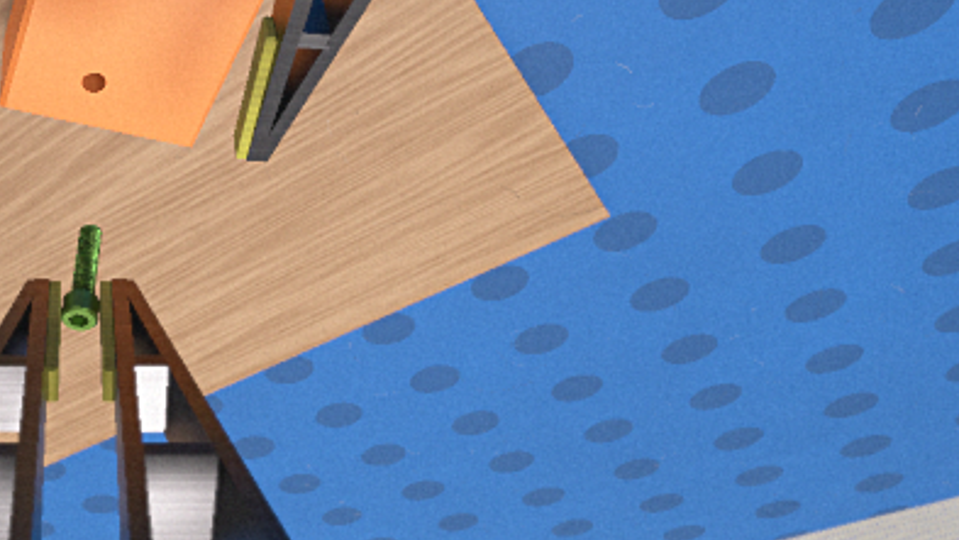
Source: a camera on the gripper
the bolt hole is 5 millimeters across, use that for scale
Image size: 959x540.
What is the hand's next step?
Swing the held screw's tail end 6.1° right, pivoting on its tip. Move the held screw 0.9 mm right and 2.8 mm away from the camera. Then push it straight in.

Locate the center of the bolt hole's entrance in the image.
(93, 82)

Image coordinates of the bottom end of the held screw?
(90, 231)

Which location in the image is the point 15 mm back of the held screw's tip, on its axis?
(81, 299)

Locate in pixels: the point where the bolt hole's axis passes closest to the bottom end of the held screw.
(96, 242)

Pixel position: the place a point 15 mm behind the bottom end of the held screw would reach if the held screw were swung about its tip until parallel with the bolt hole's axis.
(91, 298)

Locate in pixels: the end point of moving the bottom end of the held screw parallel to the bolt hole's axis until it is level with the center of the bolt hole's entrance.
(89, 71)
